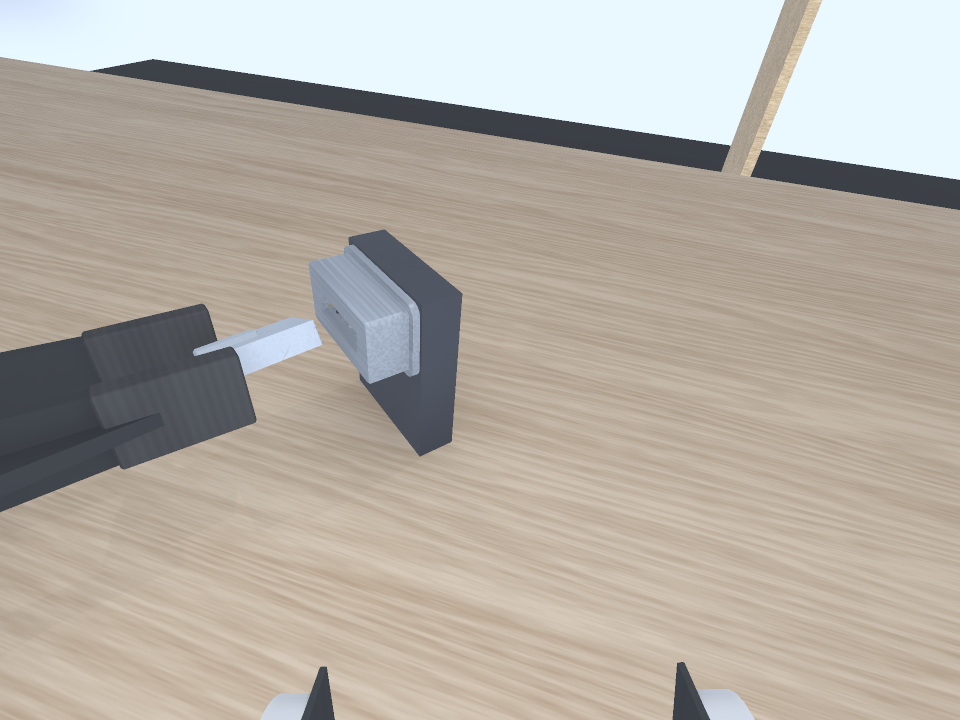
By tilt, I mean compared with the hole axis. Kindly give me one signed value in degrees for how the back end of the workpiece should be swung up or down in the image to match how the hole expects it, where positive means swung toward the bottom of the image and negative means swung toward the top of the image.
-4°
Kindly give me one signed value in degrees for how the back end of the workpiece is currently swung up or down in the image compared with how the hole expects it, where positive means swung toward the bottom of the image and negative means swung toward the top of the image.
+4°
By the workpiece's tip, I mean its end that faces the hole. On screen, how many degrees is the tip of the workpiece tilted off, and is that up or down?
4°, up
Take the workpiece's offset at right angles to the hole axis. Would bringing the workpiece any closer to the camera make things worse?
No
